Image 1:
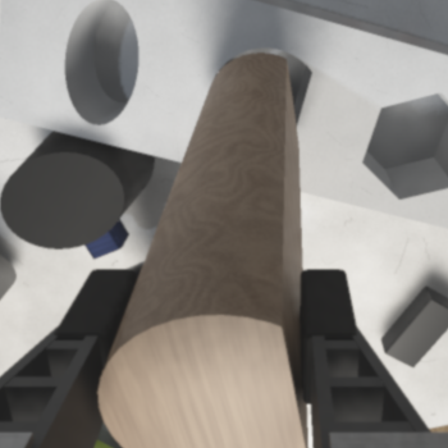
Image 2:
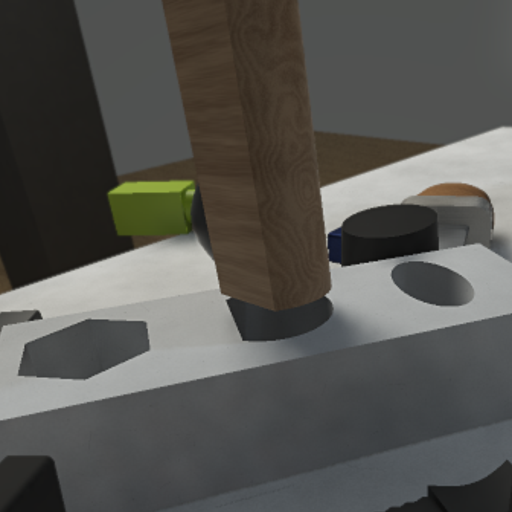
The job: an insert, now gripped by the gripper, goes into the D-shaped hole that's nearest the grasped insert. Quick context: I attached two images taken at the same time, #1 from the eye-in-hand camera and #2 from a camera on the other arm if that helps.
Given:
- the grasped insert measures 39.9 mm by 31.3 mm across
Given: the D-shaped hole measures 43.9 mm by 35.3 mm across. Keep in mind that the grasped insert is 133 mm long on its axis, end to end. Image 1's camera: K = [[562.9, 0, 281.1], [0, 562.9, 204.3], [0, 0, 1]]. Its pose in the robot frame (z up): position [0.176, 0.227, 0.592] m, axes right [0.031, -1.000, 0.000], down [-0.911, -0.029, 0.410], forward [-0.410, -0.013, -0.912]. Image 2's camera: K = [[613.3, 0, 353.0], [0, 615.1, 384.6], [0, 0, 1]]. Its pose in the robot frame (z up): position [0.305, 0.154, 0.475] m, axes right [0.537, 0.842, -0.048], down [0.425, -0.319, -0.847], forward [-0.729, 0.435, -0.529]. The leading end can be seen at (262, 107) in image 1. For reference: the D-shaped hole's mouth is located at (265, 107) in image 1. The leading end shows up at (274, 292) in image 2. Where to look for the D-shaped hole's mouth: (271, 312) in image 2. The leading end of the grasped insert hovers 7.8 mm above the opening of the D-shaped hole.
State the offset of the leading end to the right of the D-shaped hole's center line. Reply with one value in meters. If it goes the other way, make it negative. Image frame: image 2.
0.0018
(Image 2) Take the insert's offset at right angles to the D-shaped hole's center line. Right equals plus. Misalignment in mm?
1.8 mm
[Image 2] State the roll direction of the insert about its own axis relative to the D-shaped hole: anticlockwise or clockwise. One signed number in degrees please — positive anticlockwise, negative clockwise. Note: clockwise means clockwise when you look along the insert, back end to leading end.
23
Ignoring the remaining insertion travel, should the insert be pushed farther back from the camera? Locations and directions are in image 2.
Yes.
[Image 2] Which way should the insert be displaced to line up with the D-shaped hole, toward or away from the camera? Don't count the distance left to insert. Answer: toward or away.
away
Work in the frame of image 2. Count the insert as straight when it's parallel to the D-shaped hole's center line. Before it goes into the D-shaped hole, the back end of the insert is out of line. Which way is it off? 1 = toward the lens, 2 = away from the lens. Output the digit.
2
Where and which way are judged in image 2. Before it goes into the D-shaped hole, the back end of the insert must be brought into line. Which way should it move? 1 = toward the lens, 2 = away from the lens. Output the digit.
1
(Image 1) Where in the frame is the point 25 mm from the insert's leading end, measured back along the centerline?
(258, 135)
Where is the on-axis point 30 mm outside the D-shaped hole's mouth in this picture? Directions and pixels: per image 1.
(263, 131)
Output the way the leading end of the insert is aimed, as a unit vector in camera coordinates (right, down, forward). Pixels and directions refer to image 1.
[0.01, -0.51, 0.86]
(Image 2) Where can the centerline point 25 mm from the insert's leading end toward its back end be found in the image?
(262, 218)
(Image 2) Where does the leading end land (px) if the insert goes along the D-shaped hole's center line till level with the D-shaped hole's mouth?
(276, 313)
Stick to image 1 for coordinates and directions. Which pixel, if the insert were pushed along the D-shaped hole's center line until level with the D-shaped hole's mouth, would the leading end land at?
(262, 102)
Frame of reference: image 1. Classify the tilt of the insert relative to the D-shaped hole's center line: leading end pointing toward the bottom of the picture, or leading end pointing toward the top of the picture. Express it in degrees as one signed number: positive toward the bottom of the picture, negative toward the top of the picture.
-6
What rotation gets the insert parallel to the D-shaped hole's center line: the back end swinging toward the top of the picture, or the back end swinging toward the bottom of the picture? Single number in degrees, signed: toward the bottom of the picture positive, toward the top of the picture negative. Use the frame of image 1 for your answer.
-6
